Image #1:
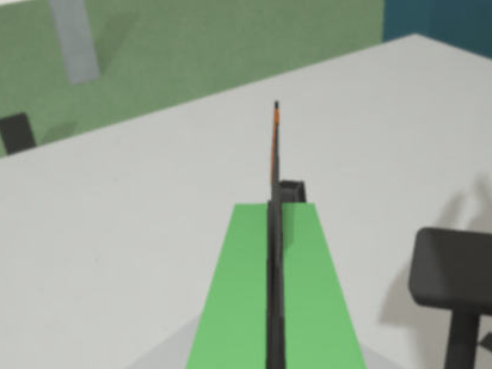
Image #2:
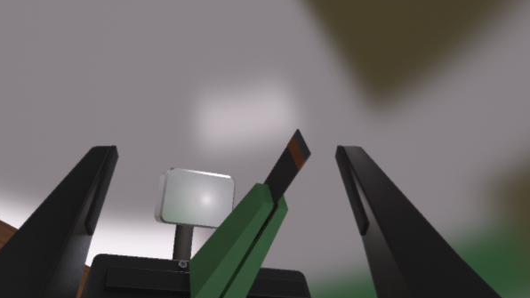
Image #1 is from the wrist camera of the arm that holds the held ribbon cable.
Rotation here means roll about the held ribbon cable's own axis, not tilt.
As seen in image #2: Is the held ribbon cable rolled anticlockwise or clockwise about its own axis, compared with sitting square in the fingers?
anticlockwise
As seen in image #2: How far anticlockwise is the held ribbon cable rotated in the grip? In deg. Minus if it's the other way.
4
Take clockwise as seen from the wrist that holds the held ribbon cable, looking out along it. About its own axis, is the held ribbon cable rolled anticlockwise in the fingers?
no
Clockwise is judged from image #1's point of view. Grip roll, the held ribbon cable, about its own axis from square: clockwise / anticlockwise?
clockwise
